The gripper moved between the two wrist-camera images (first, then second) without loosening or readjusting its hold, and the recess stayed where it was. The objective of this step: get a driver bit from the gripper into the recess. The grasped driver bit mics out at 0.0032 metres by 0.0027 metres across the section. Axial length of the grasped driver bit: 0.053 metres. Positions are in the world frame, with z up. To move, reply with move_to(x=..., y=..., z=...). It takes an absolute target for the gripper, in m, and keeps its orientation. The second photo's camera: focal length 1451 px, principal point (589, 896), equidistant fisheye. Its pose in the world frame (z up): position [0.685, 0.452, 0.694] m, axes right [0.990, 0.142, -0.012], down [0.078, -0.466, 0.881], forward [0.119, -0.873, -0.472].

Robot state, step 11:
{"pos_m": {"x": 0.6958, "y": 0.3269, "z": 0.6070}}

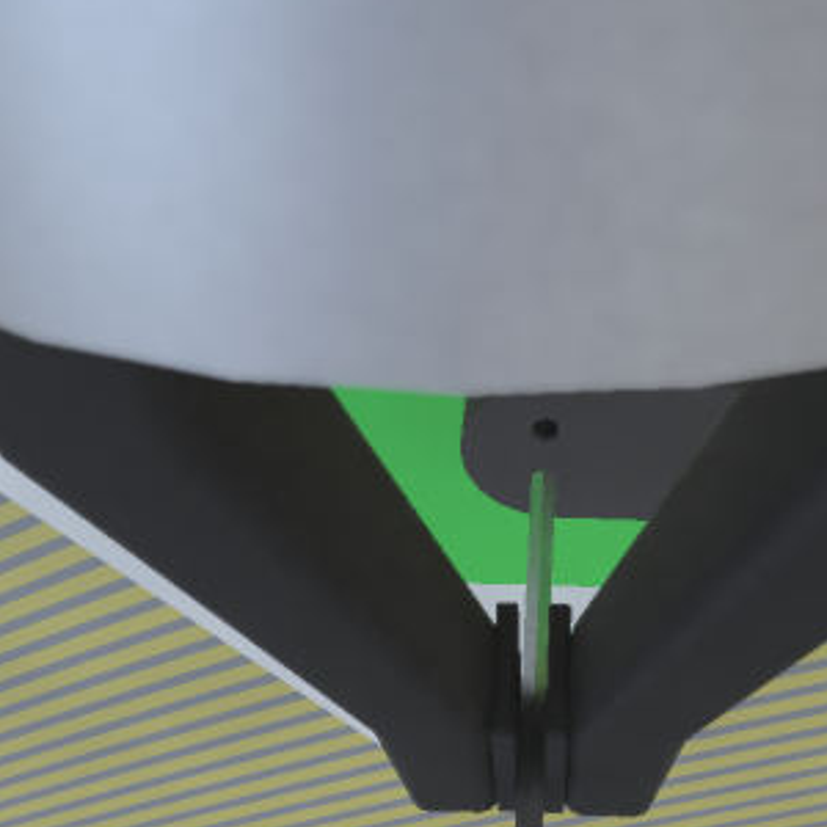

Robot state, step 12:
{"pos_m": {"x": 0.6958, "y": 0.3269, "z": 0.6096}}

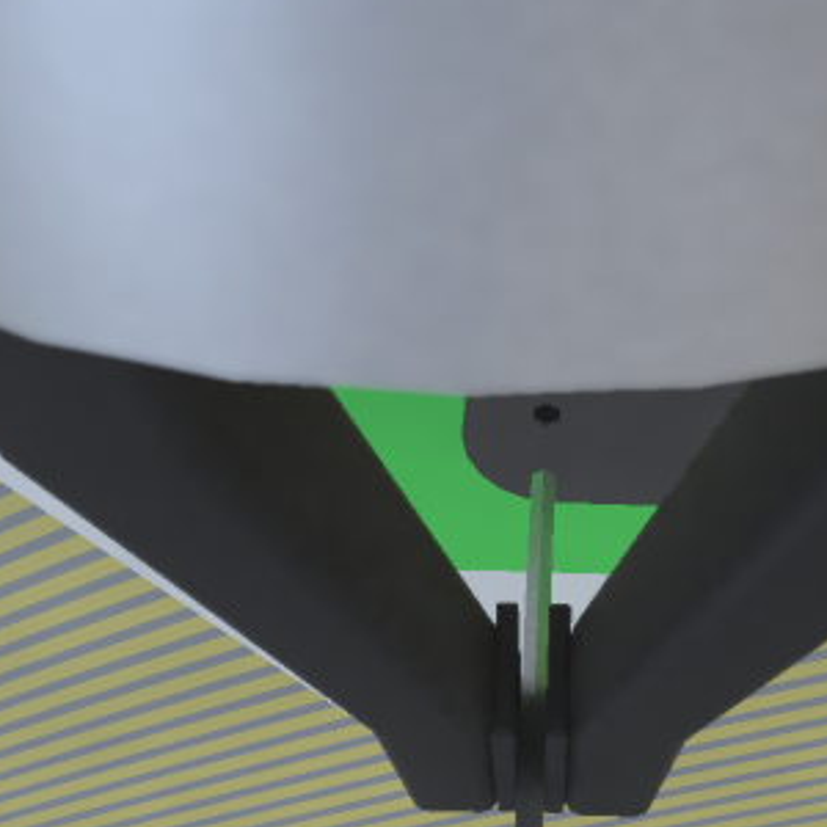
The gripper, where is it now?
{"x": 0.6958, "y": 0.3269, "z": 0.6096}
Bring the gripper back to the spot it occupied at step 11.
move_to(x=0.6958, y=0.3269, z=0.6070)
